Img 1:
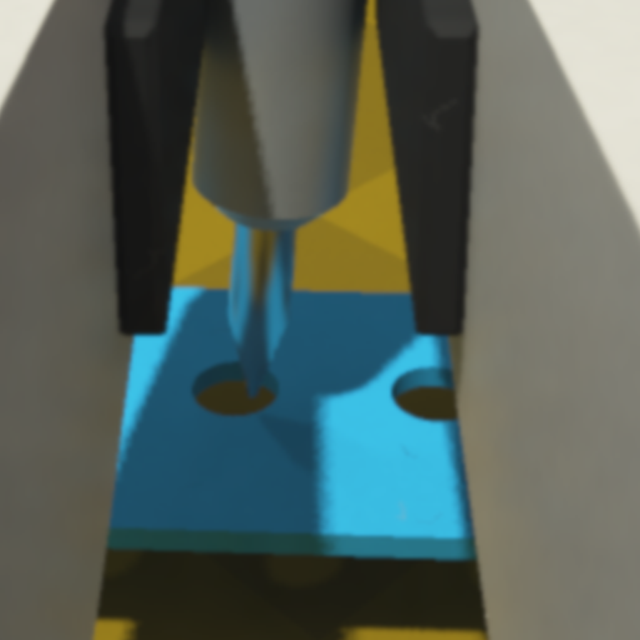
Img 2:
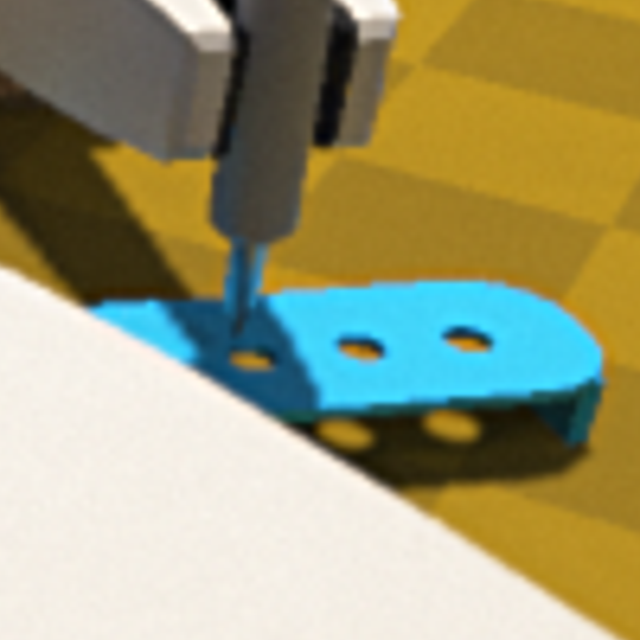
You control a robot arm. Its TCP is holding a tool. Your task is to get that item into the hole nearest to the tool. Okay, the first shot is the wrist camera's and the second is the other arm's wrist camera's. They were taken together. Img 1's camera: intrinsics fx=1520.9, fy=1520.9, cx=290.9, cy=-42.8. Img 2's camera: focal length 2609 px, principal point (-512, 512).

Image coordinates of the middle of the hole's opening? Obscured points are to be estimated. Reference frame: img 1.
(235, 388)
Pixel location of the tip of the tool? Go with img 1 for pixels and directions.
(252, 394)
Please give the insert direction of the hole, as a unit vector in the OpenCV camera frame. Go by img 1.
[0.00, 0.93, 0.36]
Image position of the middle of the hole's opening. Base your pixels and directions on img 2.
(251, 356)
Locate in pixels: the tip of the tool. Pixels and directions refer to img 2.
(234, 337)
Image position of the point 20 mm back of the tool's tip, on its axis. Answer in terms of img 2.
(255, 201)
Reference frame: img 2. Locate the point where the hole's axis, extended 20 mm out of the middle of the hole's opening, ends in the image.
(281, 215)
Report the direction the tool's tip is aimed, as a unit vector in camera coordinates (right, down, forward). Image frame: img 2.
[0.05, 0.79, 0.61]
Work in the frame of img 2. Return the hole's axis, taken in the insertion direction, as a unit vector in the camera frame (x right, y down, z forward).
[-0.02, 0.83, 0.56]
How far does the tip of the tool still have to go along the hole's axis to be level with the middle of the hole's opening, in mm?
1.4 mm
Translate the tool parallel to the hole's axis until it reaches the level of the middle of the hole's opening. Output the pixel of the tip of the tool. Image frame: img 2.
(233, 346)
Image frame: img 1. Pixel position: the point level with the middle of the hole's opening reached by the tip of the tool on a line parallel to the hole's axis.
(252, 410)
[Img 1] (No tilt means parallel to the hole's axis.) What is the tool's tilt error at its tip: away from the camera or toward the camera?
The tip is off by 1.9° toward the camera.
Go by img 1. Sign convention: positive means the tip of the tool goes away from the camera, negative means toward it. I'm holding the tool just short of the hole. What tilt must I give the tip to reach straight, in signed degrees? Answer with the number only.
1.9
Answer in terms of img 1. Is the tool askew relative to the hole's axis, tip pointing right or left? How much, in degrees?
4.6° left
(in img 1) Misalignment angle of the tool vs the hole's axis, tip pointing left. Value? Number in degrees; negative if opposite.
4.6
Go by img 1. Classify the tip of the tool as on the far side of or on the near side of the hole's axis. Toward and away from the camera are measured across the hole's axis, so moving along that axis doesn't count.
near side
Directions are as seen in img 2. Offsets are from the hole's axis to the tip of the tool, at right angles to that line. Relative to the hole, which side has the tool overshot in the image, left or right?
Left
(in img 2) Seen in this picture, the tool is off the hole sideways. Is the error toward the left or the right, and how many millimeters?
Toward the left, 2.5 mm
